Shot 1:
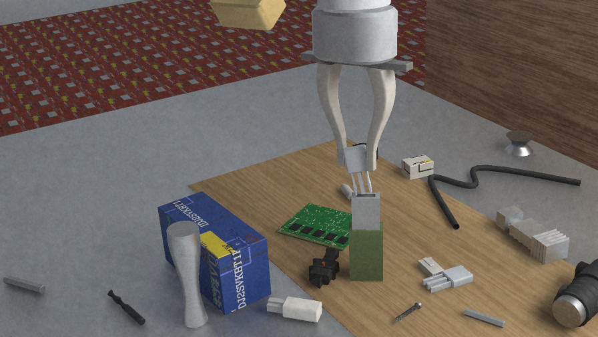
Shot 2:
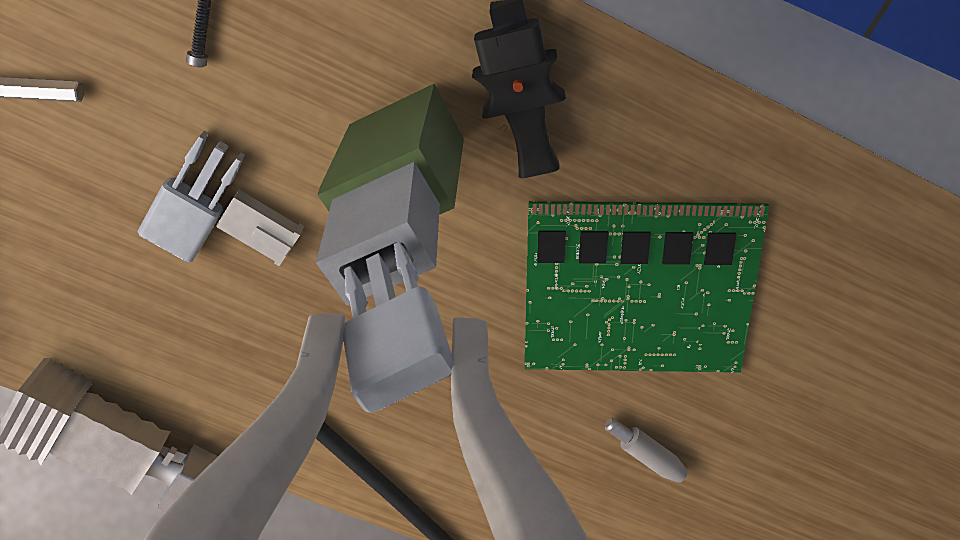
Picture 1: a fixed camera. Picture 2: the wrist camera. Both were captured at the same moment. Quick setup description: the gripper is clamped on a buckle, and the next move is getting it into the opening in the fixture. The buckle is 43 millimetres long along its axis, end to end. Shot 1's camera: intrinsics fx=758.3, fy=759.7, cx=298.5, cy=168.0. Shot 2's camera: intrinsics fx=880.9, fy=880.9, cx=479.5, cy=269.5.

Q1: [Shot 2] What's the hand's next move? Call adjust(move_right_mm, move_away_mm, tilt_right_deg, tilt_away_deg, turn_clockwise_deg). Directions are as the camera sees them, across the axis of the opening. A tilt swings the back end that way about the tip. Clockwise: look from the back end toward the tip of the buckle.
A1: adjust(-0.2, 2.2, -12, 3, -3)
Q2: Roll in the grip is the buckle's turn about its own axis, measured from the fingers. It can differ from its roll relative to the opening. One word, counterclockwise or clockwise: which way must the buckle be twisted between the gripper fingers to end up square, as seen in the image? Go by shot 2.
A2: clockwise
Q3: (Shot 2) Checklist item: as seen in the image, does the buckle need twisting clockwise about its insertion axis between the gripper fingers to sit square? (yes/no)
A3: Yes
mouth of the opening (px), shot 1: (365, 195)
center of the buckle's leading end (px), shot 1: (363, 193)
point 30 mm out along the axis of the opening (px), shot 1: (365, 163)
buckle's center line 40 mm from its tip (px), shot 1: (354, 150)
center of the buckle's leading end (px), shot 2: (377, 263)
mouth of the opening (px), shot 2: (376, 265)
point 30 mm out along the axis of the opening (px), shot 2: (363, 344)
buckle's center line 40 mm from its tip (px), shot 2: (402, 372)
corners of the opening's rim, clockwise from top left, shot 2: (336, 268), (401, 239), (415, 262), (351, 289)
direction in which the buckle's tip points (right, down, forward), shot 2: [-0.22, -0.54, 0.81]
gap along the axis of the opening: 2.6 mm
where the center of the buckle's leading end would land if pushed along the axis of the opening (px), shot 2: (378, 257)
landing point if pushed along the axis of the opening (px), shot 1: (363, 196)
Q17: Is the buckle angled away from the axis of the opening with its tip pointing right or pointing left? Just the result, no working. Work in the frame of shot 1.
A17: right
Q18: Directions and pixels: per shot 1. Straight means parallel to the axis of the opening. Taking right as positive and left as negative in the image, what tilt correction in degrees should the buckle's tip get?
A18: -11°
